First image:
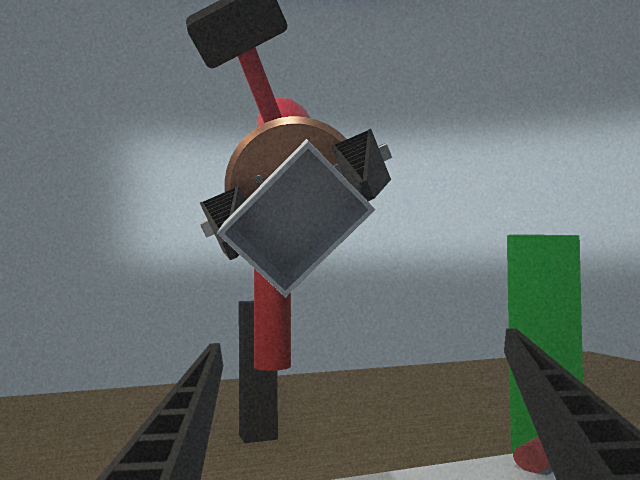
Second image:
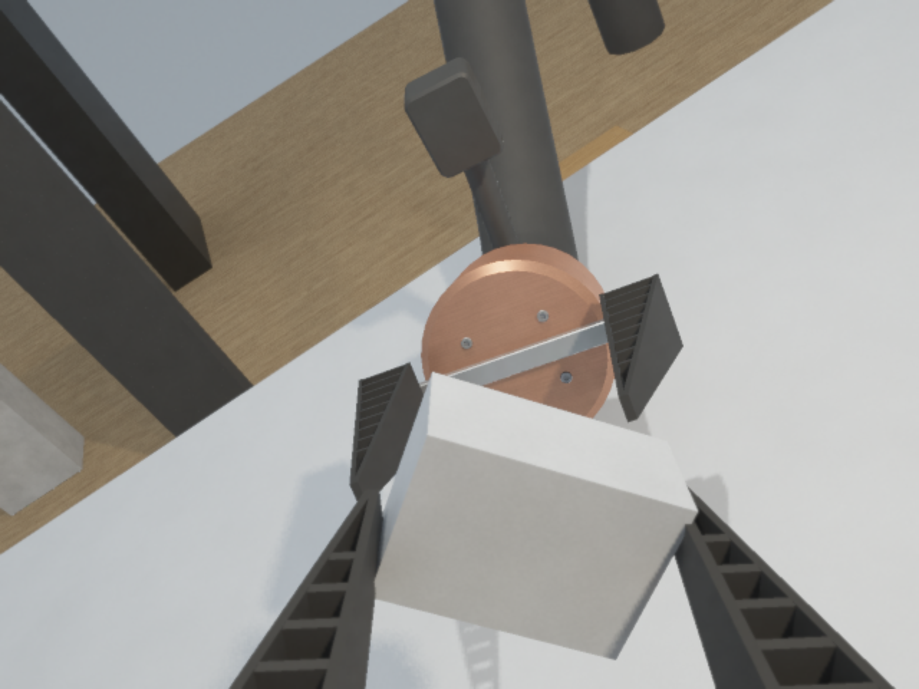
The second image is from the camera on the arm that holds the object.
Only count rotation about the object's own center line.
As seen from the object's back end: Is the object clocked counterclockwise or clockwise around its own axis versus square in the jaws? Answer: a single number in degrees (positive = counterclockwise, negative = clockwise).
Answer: -22
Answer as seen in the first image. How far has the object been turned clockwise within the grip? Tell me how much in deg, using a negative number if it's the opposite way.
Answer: -22
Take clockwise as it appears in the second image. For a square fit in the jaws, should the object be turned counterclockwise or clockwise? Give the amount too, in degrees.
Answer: Counterclockwise, 22 deg
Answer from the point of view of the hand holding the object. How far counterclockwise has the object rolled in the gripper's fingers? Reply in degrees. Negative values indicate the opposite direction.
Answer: -22
